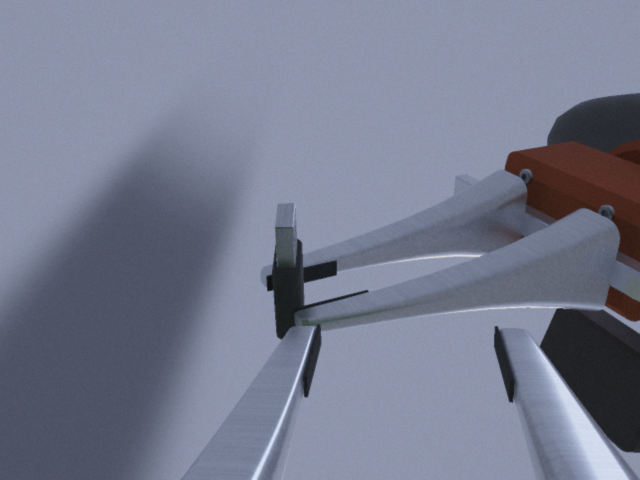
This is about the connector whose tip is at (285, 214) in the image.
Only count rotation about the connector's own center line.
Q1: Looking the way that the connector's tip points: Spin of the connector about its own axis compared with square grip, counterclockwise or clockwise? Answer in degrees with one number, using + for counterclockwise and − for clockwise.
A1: 26.5
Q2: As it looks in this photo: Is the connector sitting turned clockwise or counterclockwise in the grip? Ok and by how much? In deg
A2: 26.5° clockwise
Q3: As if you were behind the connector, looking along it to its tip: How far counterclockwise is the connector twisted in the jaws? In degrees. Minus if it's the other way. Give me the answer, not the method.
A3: 26.5
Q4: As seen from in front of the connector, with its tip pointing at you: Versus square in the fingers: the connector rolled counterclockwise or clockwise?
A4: Clockwise
